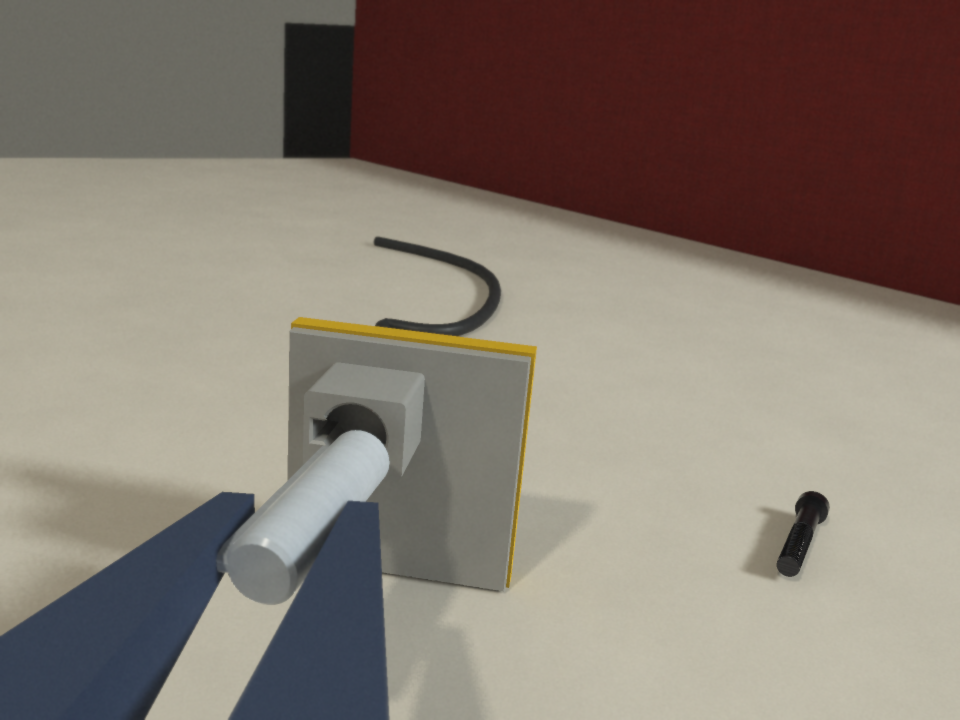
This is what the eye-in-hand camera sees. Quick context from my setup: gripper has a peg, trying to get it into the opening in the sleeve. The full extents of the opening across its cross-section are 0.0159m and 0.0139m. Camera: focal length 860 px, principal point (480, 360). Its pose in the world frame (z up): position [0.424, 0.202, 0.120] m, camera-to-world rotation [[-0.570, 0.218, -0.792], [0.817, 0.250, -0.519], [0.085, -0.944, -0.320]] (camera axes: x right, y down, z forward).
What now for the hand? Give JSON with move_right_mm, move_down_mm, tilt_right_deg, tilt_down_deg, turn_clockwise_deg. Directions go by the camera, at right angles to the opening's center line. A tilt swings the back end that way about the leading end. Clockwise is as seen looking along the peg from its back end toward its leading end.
{"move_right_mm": -3.4, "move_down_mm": -1.8, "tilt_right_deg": 6, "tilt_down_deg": -1, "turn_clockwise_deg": 2}

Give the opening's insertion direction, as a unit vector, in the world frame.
[-0.89, -0.45, 0.00]

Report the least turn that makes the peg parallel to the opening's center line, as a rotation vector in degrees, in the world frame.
[1, -1, 6]

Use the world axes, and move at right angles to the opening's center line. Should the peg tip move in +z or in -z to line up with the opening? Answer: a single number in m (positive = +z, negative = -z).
0.002

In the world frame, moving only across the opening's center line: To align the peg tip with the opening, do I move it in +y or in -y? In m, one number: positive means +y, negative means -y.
-0.003

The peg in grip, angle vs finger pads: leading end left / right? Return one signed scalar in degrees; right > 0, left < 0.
11

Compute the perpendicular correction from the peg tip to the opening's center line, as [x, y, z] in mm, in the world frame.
[1.6, -3.2, 1.5]

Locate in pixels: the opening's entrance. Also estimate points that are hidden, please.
(353, 436)

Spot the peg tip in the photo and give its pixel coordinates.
(362, 456)

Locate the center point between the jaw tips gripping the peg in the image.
(301, 508)

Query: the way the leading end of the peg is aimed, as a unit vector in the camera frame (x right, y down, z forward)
[0.24, -0.32, 0.92]

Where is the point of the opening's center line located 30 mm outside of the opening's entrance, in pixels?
(305, 503)

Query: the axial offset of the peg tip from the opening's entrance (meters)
0.006

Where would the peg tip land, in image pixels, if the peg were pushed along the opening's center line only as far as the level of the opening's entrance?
(369, 445)
